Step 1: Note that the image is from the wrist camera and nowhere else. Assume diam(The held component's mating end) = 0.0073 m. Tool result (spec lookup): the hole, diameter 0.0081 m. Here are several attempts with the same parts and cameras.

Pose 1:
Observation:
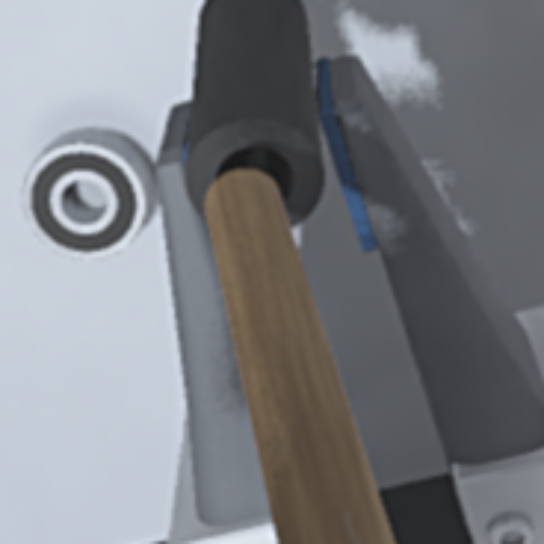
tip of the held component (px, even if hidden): (241, 197)
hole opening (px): (255, 180)

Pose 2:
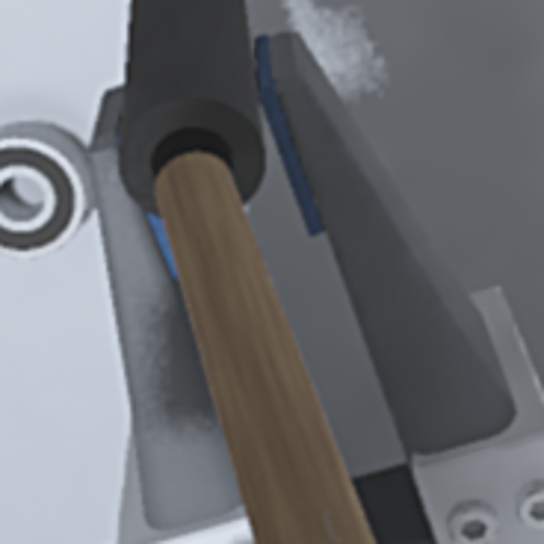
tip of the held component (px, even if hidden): (191, 181)
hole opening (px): (192, 162)

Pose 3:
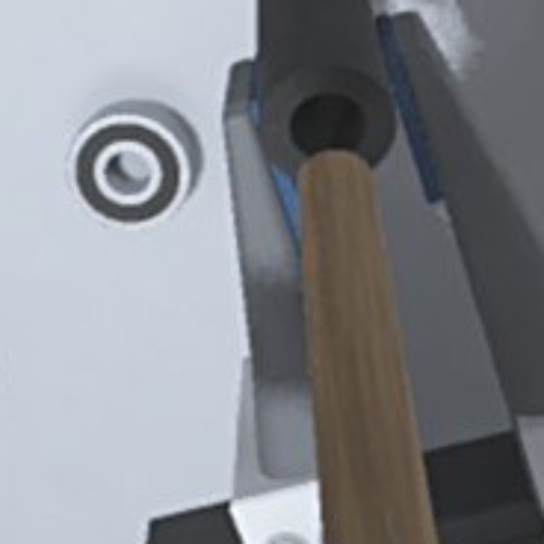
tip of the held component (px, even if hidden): (333, 178)
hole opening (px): (327, 126)

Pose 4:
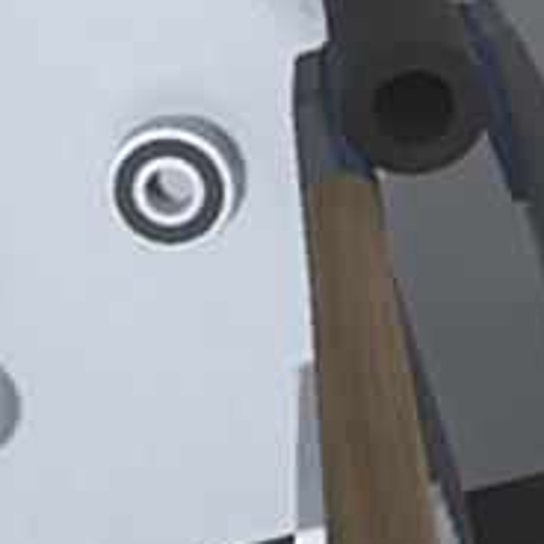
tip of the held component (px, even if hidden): (340, 201)
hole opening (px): (413, 109)

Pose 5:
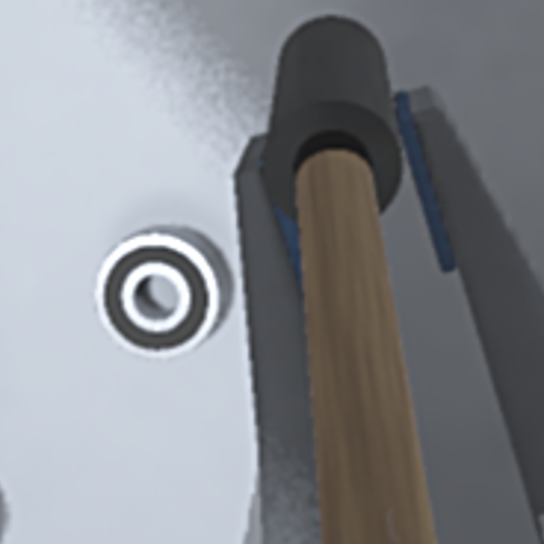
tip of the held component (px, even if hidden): (333, 178)
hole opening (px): (332, 167)

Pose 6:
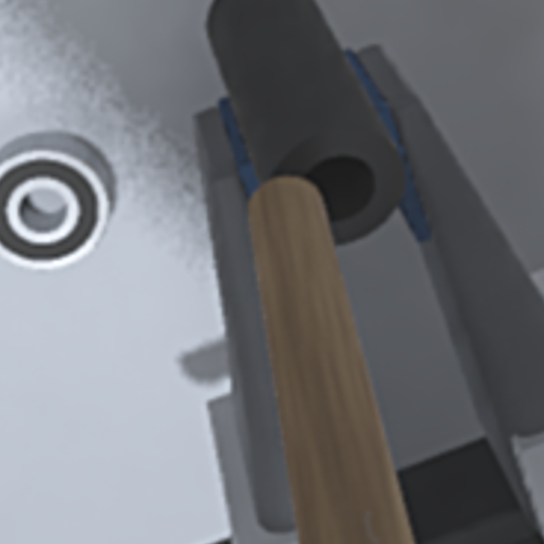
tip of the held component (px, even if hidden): (284, 205)
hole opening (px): (337, 189)

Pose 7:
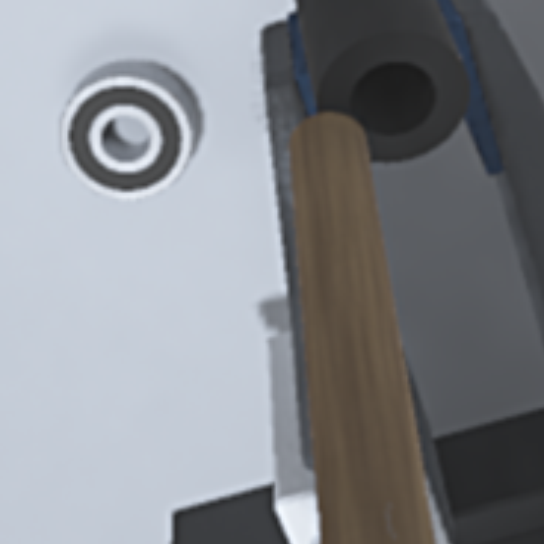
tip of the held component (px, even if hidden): (326, 139)
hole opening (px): (393, 99)

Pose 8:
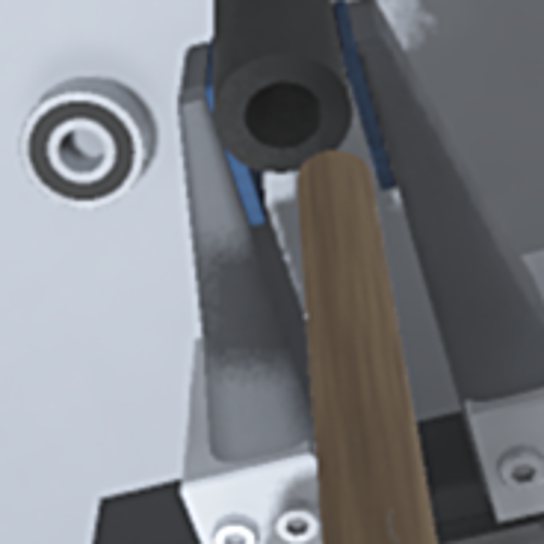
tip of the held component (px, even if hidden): (333, 178)
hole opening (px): (283, 115)
